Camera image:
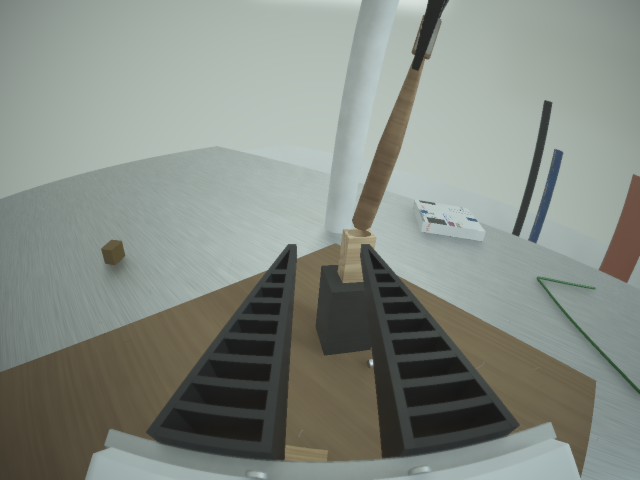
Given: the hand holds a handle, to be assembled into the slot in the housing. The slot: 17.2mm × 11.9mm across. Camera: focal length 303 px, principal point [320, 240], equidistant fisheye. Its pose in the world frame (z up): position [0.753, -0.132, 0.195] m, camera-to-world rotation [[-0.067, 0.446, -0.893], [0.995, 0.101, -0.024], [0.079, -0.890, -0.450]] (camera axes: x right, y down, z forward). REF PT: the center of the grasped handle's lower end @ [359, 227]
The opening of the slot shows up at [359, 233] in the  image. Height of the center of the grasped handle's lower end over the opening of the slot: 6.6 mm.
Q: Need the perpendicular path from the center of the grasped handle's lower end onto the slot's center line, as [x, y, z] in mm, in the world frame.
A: [-5.8, 1.0, 0.0]
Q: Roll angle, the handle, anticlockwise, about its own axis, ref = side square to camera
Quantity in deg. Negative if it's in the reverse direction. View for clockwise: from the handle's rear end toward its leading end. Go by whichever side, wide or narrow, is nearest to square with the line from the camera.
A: 1
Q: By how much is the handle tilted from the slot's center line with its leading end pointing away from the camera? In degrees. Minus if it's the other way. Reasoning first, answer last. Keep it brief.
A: If it were straight, the handle would be seen about 66° from end-on
It's seen about 62° from end-on
Its rear end leans 66 - 62 = 4° nearer to the camera, so its leading end points further from the camera
Answer: 4
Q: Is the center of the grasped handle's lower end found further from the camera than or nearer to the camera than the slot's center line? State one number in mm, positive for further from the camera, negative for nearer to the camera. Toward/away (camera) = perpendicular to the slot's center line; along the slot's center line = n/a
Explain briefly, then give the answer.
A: Leading end at [359, 227], slot at [359, 233]
Gap along the axis ≈ 6.6 mm
Pushed straight in, it lands at [358, 236]
Its miss has a component of 3.5 px nearer to the camera
Scale that way ≈ 0.6 px/mm
Offset = 3.5 / 0.6 = 5.8 mm
Answer: -5.8
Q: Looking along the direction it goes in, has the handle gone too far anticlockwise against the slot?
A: No
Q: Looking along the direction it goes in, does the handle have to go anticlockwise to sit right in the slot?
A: Yes
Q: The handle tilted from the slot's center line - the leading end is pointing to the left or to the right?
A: left
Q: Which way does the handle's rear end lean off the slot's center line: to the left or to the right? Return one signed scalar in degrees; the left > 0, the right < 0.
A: -11
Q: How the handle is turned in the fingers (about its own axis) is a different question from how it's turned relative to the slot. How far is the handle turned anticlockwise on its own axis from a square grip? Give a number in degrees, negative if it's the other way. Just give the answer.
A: 4
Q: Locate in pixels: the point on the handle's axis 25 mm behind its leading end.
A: [371, 196]
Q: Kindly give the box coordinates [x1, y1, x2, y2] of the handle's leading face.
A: [354, 225, 365, 230]
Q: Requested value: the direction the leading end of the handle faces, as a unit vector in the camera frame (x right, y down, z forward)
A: [-0.25, 0.81, 0.54]
